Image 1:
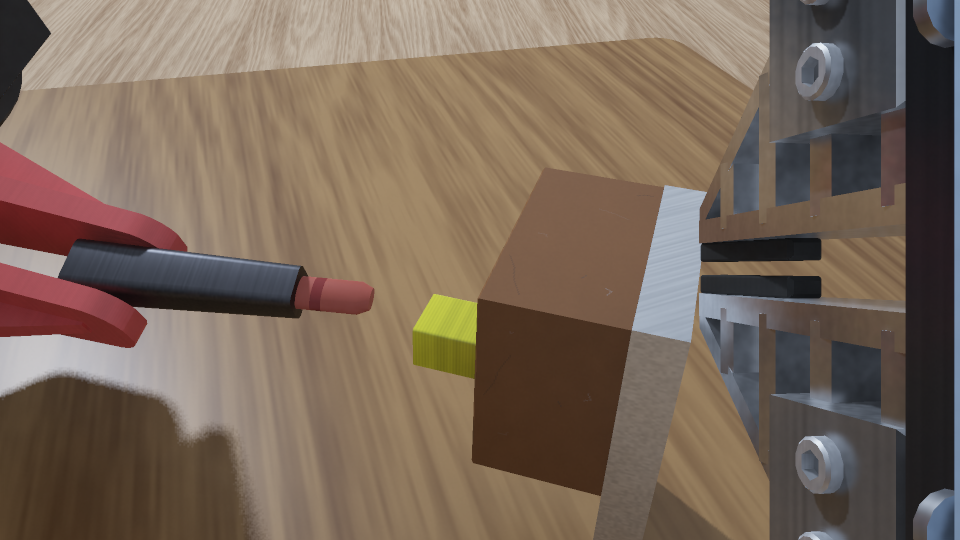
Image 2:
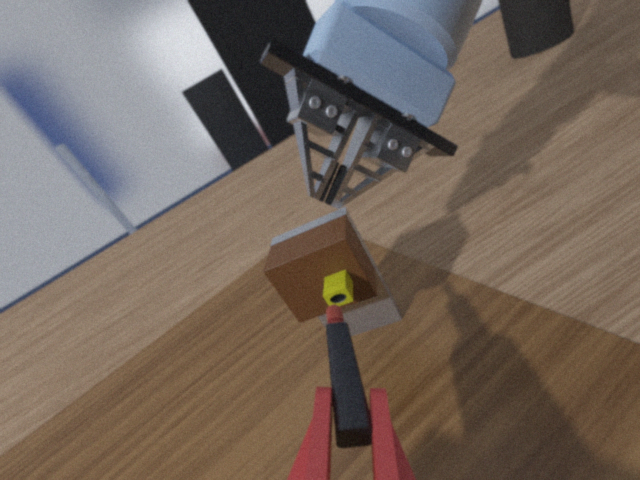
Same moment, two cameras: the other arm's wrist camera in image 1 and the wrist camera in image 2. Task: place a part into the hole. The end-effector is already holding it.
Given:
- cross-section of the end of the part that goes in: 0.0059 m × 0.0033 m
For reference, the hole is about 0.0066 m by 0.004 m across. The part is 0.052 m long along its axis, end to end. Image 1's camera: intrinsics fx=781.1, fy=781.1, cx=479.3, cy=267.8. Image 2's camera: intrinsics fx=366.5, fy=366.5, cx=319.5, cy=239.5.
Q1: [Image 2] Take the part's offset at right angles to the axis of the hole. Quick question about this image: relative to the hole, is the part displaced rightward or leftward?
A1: It's displaced leftward.

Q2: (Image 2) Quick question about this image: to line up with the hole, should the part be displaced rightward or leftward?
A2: It should be displaced rightward.

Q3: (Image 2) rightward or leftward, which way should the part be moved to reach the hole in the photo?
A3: rightward

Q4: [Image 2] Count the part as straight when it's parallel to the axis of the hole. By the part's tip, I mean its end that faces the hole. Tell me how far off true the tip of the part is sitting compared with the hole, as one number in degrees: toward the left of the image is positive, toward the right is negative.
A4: 8°

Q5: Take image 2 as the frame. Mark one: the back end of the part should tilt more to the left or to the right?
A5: left

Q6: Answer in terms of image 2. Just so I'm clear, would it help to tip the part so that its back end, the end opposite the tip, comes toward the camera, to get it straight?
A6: No

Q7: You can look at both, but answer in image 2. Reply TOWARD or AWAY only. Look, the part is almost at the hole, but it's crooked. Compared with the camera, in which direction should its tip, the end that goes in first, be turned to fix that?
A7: TOWARD

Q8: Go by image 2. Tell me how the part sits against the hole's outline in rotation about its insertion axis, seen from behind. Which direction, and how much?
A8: Clockwise, 24 degrees

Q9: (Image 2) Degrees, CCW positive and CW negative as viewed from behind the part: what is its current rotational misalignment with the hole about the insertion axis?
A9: -24°

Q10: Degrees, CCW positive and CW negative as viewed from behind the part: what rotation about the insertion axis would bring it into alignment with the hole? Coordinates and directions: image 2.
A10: 24°

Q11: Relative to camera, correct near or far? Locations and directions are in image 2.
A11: Far

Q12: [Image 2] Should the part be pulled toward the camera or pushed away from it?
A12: pushed

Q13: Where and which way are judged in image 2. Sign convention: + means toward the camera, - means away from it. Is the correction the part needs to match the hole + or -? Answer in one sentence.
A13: The correction is -.
